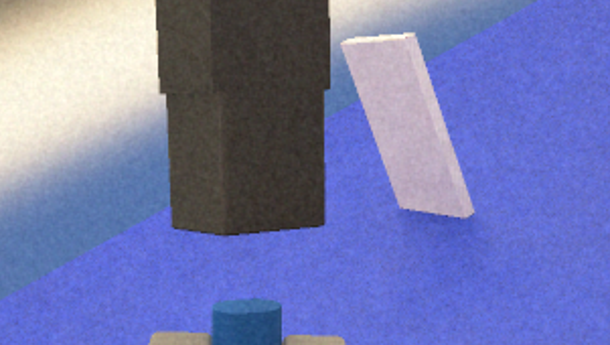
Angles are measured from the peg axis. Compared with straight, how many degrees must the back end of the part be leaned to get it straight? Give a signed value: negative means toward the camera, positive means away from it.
-5°
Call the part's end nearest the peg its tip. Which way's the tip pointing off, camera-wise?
Toward the camera.
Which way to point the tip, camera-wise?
Away from the camera.
